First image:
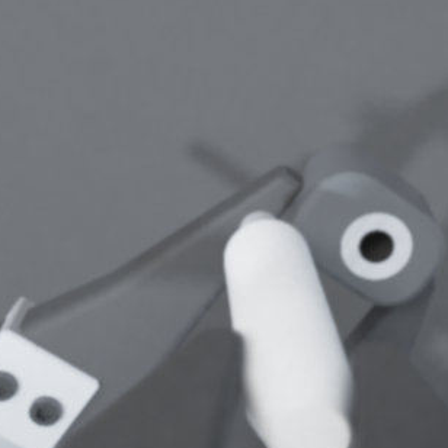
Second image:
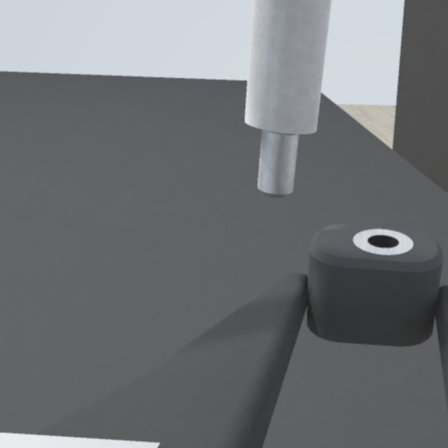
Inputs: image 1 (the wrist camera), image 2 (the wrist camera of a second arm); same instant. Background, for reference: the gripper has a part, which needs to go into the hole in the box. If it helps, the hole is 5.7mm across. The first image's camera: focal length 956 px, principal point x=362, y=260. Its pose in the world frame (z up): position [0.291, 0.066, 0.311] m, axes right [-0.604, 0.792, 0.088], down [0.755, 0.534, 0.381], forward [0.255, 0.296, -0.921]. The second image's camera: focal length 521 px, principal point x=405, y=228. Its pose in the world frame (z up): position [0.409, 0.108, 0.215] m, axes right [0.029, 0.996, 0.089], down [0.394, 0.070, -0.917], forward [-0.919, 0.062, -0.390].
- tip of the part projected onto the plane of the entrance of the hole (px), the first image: x=259, y=206
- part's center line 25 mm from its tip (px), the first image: x=278, y=306
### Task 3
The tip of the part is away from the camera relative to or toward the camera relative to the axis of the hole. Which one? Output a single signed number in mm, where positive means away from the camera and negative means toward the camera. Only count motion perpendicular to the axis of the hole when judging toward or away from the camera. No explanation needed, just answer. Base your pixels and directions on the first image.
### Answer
-9.3
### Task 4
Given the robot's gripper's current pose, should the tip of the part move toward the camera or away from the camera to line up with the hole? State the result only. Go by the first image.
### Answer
away
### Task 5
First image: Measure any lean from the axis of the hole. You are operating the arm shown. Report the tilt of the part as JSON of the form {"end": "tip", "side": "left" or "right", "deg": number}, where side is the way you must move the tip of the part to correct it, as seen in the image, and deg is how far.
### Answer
{"end": "tip", "side": "right", "deg": 5}
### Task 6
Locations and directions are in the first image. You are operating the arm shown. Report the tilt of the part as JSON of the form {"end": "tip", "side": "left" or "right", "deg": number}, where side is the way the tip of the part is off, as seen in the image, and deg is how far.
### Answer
{"end": "tip", "side": "left", "deg": 5}
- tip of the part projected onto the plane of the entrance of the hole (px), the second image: x=274, y=245
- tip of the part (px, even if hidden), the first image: x=259, y=228
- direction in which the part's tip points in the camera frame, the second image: [-0.17, 0.92, 0.34]
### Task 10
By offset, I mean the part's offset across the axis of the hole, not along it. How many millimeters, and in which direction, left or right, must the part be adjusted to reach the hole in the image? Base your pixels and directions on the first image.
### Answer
16.3 mm, right
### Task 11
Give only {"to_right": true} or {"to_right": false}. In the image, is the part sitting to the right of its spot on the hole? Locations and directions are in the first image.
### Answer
{"to_right": false}
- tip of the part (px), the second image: x=274, y=193
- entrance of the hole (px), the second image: x=383, y=241
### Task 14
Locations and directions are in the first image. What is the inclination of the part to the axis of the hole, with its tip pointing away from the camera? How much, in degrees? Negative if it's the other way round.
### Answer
-1
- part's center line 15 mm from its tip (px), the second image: x=283, y=99
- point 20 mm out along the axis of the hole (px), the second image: x=393, y=130
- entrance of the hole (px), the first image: x=376, y=246
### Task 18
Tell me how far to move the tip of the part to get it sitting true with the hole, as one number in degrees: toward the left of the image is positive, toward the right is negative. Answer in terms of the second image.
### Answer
-5°
